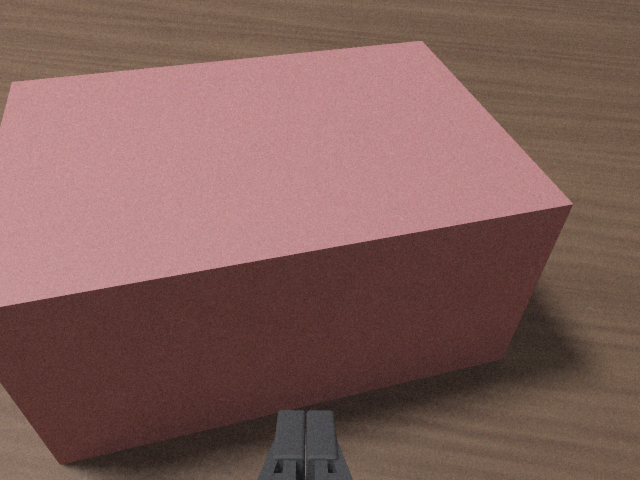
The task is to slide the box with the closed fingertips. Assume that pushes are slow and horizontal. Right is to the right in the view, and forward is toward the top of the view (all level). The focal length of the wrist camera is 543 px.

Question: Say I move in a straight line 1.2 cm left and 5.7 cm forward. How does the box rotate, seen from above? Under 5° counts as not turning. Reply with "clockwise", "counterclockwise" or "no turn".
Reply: no turn

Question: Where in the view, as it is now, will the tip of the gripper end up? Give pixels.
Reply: (272, 257)

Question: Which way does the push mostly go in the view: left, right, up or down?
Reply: up
